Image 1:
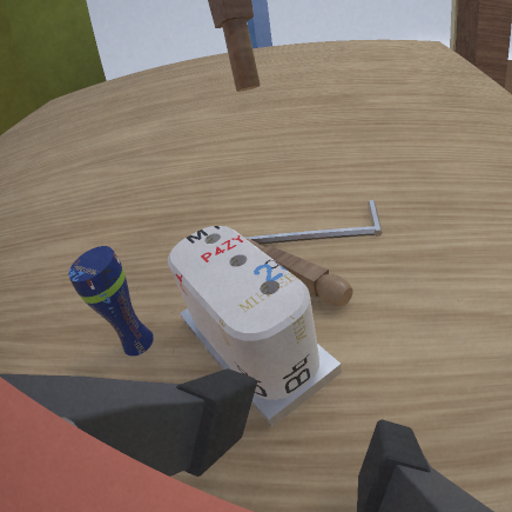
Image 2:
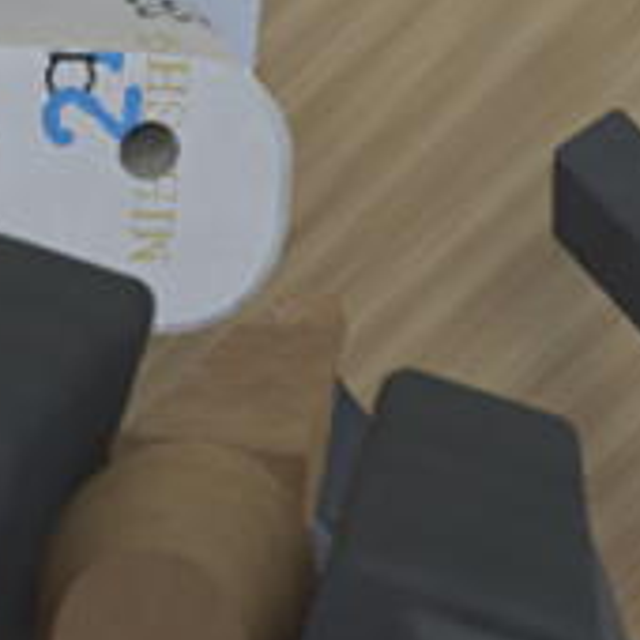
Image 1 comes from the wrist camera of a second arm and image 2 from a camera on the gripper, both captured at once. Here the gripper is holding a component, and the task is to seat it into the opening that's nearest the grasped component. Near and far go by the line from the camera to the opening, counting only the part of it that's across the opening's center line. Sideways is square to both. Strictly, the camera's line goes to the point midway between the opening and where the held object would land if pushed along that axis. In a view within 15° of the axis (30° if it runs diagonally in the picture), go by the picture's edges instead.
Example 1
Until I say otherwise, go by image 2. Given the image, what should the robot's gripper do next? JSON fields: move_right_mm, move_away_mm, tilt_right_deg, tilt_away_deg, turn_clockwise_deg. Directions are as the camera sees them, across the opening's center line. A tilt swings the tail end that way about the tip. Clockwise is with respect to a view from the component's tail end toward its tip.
{"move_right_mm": -4.1, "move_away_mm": 1.5, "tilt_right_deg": 12, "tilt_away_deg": 17, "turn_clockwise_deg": 0}
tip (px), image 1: [248, 88]
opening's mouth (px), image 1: [269, 287]
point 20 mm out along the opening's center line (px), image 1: [256, 231]
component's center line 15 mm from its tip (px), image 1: [234, 23]
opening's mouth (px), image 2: [149, 151]
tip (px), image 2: [310, 323]
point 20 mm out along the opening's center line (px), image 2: [183, 214]
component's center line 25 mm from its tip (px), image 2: [265, 414]
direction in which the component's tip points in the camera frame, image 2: [0.06, 0.04, 1.00]
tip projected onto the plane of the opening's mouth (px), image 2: [178, 114]
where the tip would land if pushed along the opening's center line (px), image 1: [284, 285]
